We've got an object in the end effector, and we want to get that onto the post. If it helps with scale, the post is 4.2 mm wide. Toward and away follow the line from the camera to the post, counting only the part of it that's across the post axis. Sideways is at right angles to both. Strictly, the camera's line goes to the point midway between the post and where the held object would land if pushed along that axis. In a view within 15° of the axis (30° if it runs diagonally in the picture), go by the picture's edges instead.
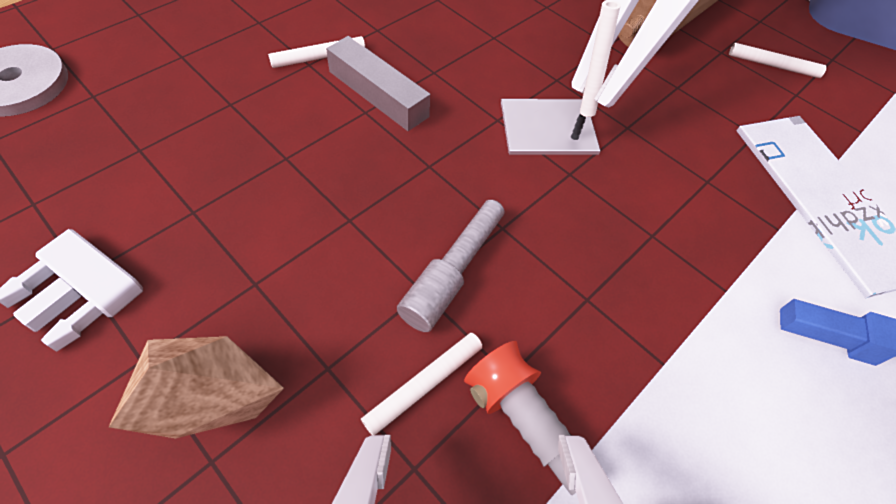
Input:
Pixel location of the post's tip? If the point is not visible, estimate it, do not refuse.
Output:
(582, 115)

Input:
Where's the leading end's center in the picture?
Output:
(587, 112)

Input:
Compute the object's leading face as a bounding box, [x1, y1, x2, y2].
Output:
[580, 108, 595, 117]

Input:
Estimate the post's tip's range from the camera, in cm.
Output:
26.4 cm

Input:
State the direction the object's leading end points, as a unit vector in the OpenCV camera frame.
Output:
[0.02, 0.65, 0.76]

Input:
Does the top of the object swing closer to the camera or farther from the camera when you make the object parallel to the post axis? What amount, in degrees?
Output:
Closer, 5°

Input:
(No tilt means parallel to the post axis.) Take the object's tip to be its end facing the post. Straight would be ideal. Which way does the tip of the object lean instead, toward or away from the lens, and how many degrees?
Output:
Toward the lens, 5°

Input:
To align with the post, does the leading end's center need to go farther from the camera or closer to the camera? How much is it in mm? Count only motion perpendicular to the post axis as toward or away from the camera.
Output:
Farther, 1 mm

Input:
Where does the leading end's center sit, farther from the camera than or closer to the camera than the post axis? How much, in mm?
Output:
Closer, 1 mm

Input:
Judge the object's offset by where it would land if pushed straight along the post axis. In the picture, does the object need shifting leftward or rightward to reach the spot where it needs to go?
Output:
It needs shifting leftward.

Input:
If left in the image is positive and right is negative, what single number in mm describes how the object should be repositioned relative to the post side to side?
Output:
+2 mm

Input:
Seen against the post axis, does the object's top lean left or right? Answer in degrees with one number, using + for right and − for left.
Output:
-7
